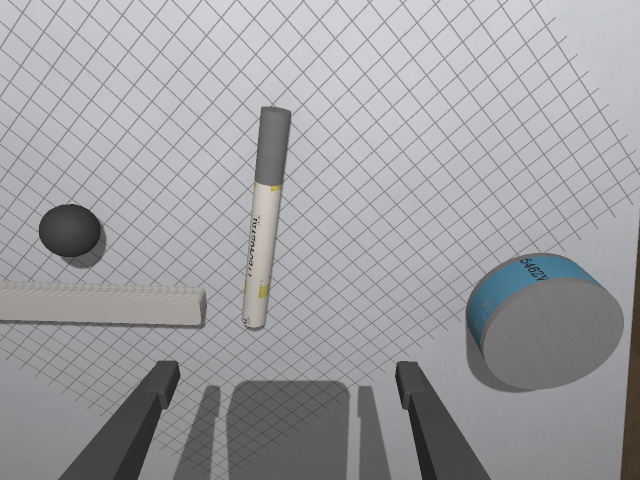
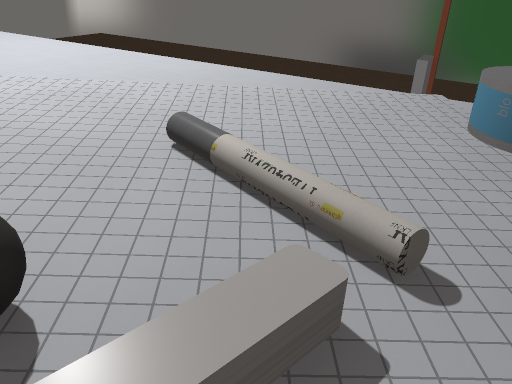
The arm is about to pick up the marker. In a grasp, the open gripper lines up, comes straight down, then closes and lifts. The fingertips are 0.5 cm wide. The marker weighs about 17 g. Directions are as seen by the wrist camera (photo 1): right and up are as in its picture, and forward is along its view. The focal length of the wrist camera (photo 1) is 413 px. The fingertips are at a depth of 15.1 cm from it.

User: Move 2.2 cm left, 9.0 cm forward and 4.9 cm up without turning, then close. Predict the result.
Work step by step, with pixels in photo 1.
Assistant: Open fingertips: (194, 236) and (330, 236)
Their height above the table: 1.9 cm
Way in: clear.
Between the pads: nothing. They close 0.3 cm short of it.
Answer: The fingers miss it, and close on air.

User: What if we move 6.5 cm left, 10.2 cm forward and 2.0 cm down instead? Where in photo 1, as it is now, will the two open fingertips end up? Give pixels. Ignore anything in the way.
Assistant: (131, 349) and (260, 350)

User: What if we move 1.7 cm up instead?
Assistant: (179, 322) and (395, 323)

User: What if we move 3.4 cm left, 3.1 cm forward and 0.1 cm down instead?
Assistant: (127, 349) and (307, 350)
